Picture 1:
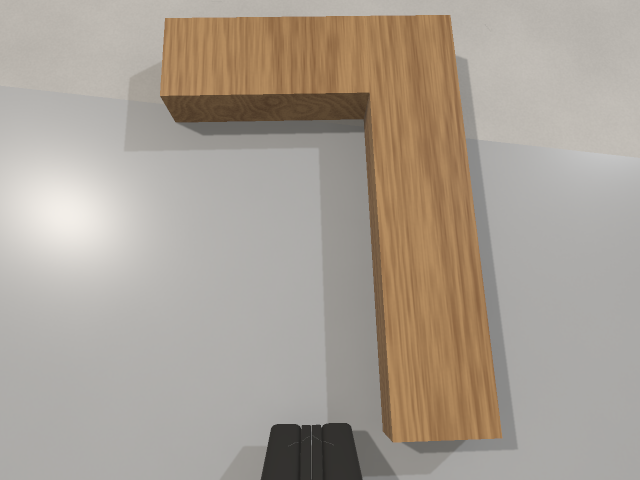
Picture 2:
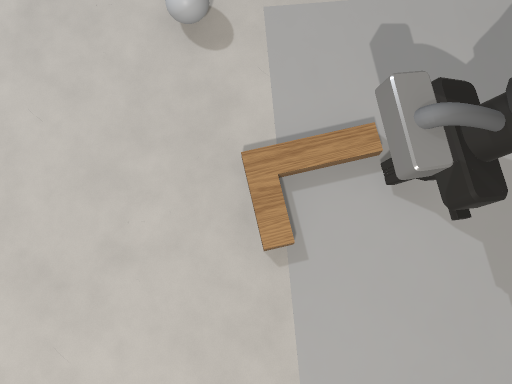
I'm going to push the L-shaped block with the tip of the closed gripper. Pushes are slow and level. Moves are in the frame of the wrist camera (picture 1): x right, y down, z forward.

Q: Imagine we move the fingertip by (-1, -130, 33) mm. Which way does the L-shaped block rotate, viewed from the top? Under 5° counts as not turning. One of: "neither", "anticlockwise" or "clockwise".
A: clockwise

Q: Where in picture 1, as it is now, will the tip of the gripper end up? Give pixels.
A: (309, 7)

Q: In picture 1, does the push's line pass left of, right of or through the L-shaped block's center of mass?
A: Left of it
